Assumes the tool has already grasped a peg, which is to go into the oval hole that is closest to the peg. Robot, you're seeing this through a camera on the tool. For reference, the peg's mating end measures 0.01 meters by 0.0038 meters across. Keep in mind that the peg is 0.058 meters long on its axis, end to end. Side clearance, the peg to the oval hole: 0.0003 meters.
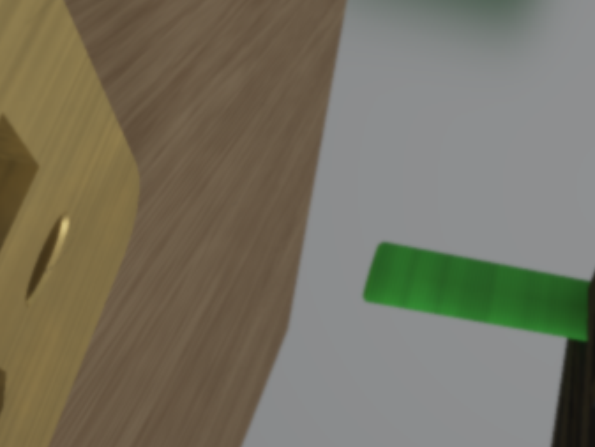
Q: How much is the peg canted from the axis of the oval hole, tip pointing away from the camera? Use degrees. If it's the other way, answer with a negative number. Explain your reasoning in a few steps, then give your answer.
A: If it were straight, the peg would be seen about 88° from end-on
It's seen about 85° from end-on
Its tail end leans 88 - 85 = 3° closer to the camera, so its tip points farther from the camera
=> 3
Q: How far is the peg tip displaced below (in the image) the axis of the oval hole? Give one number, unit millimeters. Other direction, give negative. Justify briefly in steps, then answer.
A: Tip at [370, 270], oval hole at [48, 258]
Gap along the axis ≈ 34.9 mm
Pushed straight in, it lands at [69, 209]
Its miss has a component of 52.4 px up in the image
Scale that way ≈ 8.8 px/mm
Offset = 52.4 / 8.8 = 6.0 mm
=> -6.0
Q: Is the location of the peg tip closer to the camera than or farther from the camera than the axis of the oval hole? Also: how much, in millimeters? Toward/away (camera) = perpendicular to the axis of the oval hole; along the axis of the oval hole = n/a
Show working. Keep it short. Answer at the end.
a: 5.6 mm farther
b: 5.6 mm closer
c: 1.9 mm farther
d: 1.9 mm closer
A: Tip at [370, 270], oval hole at [48, 258]
Gap along the axis ≈ 34.9 mm
Pushed straight in, it lands at [69, 209]
Its miss has a component of 6.1 px farther from the camera
Scale that way ≈ 3.23 px/mm
Offset = 6.1 / 3.23 = 1.9 mm
=> c
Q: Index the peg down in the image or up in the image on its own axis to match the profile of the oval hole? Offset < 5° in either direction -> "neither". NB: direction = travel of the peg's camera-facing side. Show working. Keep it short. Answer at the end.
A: Across its tip, its midline runs from [362, 295] to [378, 245]
Matched to the oval hole, that would run from [362, 302] to [378, 238]
So it's rolled about 23° up in the image
=> down
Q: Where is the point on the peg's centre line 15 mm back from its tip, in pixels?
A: [487, 291]
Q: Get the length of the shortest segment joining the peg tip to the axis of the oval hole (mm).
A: 6.2
